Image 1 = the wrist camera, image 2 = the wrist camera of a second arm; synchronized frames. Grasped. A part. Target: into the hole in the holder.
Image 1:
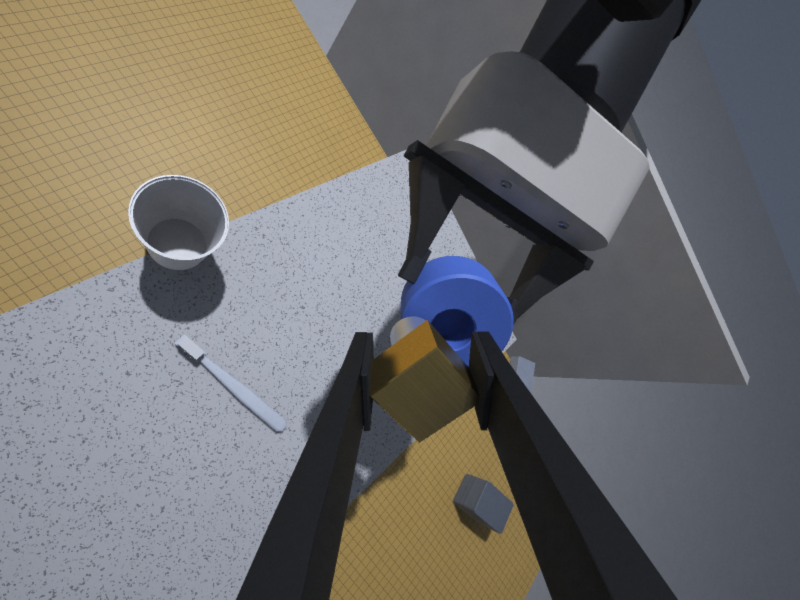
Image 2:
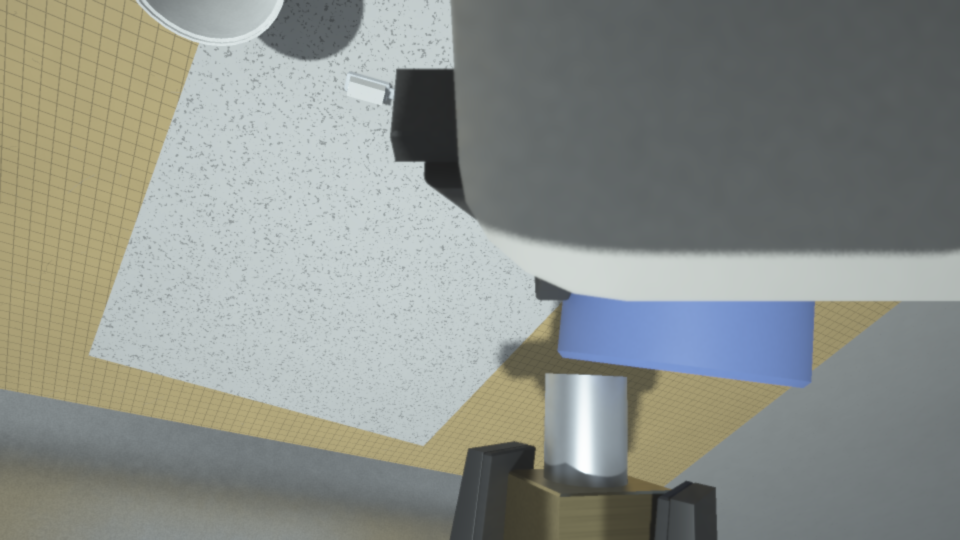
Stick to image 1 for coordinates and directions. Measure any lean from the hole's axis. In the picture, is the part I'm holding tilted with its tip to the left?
Yes
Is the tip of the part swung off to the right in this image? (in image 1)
No.
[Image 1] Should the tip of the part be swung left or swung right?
It should be swung right.
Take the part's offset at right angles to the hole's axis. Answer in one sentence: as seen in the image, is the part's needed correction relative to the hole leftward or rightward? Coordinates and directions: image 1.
Its needed correction is rightward.
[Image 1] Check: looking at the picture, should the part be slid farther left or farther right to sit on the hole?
Farther right
